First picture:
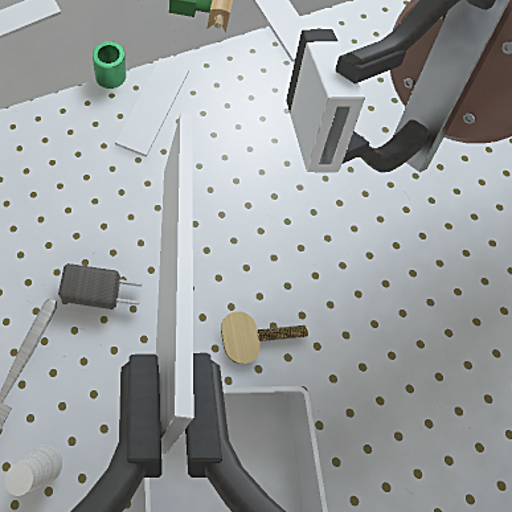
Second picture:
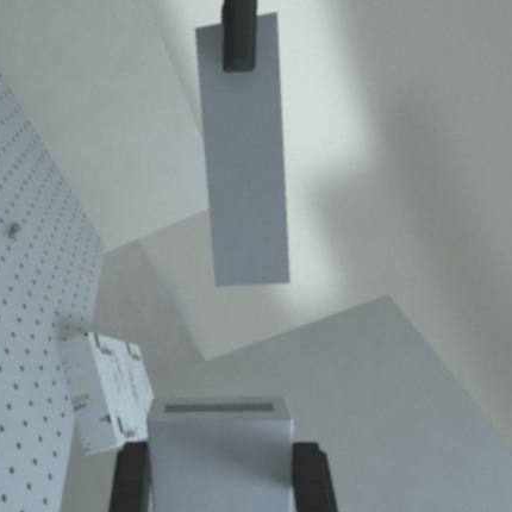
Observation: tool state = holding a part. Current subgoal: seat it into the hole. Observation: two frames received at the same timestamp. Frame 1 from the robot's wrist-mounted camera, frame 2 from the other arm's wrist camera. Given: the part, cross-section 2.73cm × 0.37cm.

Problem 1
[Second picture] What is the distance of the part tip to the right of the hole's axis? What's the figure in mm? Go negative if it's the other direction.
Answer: 11.1
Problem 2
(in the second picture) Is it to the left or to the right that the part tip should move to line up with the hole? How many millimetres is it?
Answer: left, 11.1 mm
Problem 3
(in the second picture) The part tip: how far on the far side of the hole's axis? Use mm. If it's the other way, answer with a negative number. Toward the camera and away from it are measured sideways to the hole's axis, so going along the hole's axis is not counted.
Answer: 59.0
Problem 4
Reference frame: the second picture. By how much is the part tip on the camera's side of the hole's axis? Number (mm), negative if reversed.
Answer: -59.0
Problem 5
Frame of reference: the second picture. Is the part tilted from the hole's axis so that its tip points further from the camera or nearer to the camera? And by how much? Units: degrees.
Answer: nearer, 2°
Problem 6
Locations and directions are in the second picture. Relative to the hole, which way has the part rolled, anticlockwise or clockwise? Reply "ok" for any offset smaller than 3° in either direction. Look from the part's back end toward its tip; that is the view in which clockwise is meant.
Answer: clockwise
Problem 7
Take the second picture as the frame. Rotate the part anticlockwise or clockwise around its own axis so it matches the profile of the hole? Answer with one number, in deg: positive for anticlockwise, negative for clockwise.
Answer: 10
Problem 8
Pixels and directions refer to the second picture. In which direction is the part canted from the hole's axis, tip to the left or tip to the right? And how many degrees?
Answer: right, 3°
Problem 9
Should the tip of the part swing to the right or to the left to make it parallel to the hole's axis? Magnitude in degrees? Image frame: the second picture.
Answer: left, 3°
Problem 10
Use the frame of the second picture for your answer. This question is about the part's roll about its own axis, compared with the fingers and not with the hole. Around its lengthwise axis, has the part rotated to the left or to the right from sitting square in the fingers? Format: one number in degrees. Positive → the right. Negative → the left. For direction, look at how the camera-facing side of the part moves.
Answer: -12
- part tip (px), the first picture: (177, 144)
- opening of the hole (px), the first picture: (334, 137)
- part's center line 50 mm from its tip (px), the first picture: (174, 276)
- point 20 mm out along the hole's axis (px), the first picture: (348, 176)
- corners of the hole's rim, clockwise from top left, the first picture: (337, 107), (350, 107), (331, 165), (319, 165)
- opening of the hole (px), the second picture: (218, 407)
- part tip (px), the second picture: (252, 284)
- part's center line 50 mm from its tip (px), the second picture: (243, 144)
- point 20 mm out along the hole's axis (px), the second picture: (215, 334)
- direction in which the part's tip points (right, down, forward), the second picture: [0.09, 0.98, 0.19]
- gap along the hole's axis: 19.8 mm
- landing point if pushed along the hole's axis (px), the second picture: (252, 335)
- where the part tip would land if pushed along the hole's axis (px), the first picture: (176, 107)
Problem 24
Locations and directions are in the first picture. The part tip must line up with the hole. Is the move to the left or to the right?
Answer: right
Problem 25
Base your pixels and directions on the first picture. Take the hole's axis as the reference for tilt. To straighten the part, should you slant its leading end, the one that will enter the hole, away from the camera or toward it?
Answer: away
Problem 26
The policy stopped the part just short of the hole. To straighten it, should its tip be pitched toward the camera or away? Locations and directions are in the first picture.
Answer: Its tip should be pitched away from the camera.
